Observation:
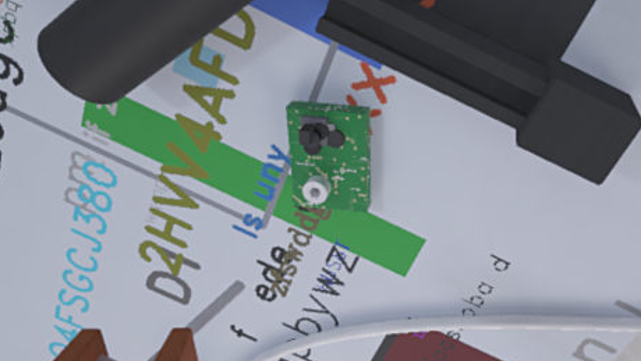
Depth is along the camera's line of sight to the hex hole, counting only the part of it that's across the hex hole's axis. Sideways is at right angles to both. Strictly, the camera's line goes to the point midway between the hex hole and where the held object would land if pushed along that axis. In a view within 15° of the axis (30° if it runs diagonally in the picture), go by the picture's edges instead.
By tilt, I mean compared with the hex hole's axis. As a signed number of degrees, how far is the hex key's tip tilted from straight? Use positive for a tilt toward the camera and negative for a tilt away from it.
+12°
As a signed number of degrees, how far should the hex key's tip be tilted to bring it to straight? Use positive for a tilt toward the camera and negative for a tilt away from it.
-12°
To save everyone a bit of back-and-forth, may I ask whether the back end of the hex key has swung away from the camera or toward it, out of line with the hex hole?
Away
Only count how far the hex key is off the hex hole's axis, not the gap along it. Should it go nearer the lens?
No
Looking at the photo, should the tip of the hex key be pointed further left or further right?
It should be pointed further left.
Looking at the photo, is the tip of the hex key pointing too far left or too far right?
It's pointing too far right.
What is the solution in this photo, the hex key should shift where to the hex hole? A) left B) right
B
